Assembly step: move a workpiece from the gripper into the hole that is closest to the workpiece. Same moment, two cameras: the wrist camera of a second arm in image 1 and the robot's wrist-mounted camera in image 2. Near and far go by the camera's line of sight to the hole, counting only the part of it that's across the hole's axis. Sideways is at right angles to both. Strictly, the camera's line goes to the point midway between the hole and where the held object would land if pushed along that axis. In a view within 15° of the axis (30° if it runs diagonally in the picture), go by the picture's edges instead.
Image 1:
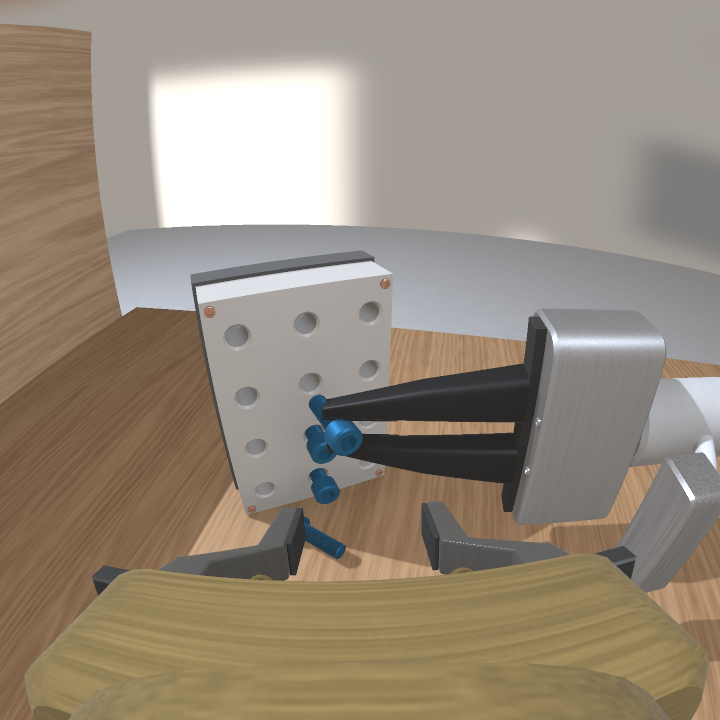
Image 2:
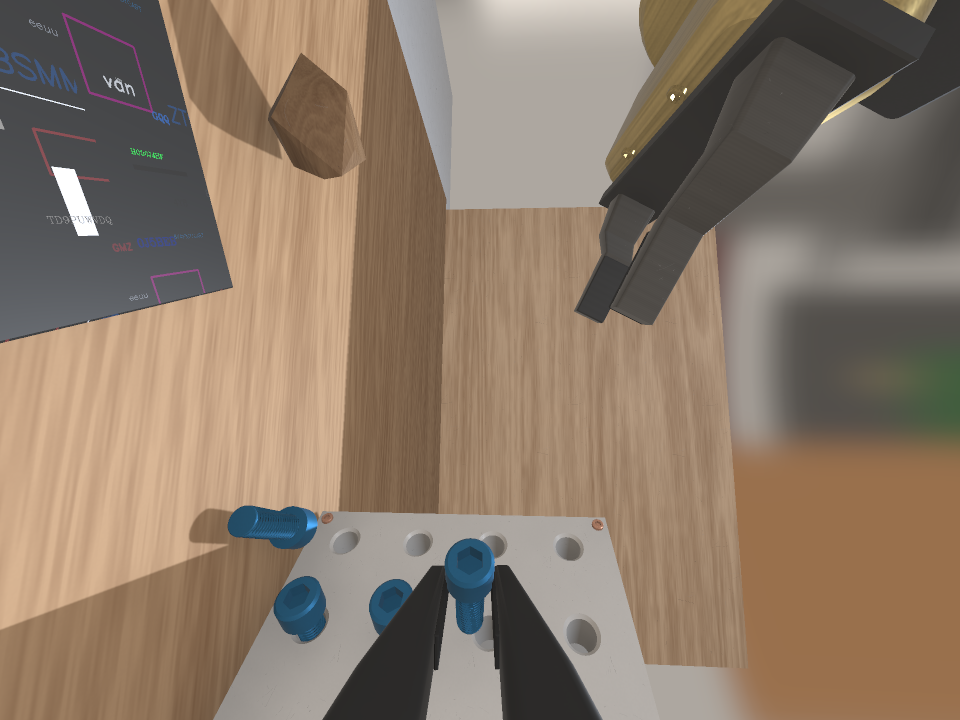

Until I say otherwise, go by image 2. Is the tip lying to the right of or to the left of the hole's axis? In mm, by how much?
left, 8 mm
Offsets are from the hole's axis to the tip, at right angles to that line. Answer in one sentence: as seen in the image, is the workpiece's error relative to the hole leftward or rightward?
Its error is leftward.
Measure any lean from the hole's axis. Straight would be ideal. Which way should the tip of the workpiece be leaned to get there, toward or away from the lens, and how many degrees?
Toward the lens, 3°
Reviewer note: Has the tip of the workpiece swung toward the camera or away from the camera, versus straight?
The tip has swung 3° away from the camera.
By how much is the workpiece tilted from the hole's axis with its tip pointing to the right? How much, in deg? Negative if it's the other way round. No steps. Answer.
-2
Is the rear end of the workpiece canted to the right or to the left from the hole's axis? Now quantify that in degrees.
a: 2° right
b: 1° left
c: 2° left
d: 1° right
a
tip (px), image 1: (317, 402)
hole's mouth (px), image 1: (310, 384)
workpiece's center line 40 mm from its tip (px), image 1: (343, 437)
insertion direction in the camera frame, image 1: [-0.40, -0.44, 0.80]
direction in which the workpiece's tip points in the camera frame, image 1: [-0.45, -0.38, 0.81]
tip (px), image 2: (469, 619)
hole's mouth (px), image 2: (489, 630)
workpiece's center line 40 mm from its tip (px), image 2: (469, 569)
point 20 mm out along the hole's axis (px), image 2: (487, 605)
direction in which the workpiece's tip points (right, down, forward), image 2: [-0.03, 0.85, 0.52]
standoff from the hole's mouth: 10 mm
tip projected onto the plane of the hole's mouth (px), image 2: (471, 630)
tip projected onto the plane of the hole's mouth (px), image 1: (312, 394)
